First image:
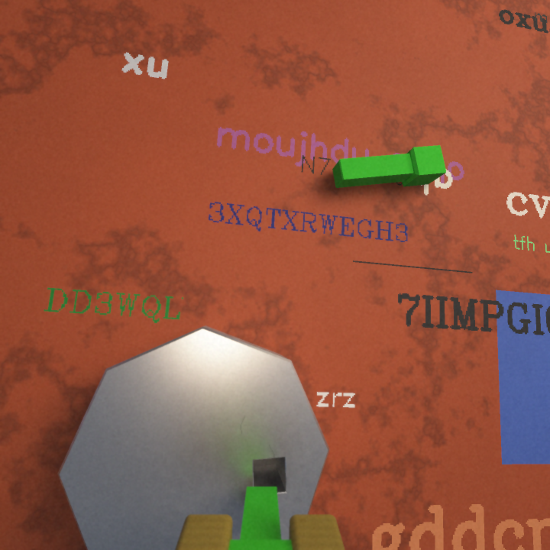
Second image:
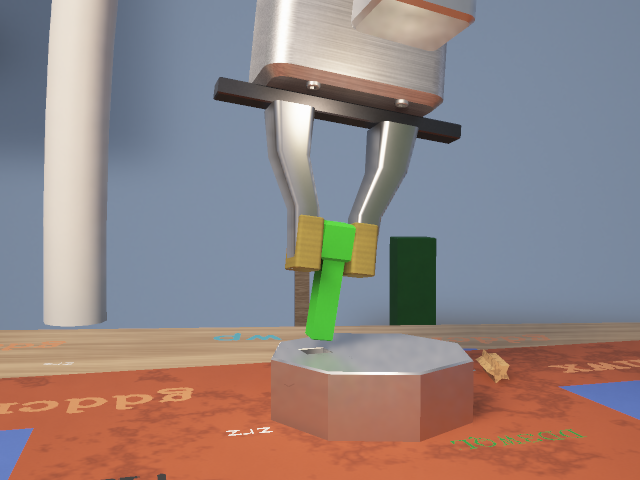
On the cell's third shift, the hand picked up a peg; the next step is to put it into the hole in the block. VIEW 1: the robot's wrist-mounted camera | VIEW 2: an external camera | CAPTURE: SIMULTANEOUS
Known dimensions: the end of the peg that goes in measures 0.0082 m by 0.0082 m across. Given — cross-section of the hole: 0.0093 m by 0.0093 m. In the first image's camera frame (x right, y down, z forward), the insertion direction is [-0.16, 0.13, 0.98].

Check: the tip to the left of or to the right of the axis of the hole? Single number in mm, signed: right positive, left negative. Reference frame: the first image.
-4.1

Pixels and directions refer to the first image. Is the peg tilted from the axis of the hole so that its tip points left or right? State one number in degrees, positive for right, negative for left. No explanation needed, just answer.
6

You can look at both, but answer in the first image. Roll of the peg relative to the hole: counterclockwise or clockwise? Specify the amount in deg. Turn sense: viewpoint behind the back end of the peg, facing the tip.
clockwise, 3°

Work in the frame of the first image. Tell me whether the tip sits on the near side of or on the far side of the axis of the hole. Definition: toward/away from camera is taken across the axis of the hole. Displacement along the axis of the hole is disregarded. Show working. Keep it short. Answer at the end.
The first image: tip at (261, 502), hole at (269, 476)
The second image: tip at (318, 337), hole at (315, 350)
Let g be the gap along the axis, d the offset away from the first image's camera, and s the offset to the right in the first image
s ≈ -4.1 mm
In the first image it looks 5.0 mm out along the axis: 0.41 g + 0.91 d + 0.04 s = 5.0
In the second image it looks 4.7 mm out along the axis: 0.98 g + 0.17 d - 0.12 s = 4.7
Solving: g = 3.6 mm, d = 4.1 mm
Answer: far side

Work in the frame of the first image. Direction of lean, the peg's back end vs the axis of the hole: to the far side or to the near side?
near side

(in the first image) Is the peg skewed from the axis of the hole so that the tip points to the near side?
no
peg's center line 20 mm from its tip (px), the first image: (260, 543)
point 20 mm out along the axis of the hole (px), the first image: (282, 515)
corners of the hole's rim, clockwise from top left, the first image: (253, 460), (285, 457), (286, 492), (253, 495)
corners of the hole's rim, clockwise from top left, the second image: (299, 349), (323, 347), (332, 352), (307, 354)
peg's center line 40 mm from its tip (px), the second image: (334, 231)
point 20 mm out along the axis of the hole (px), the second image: (315, 295)
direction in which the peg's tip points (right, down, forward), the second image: [-0.15, 0.99, 0.07]
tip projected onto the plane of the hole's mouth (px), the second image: (318, 347)
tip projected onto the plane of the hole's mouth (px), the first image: (259, 495)
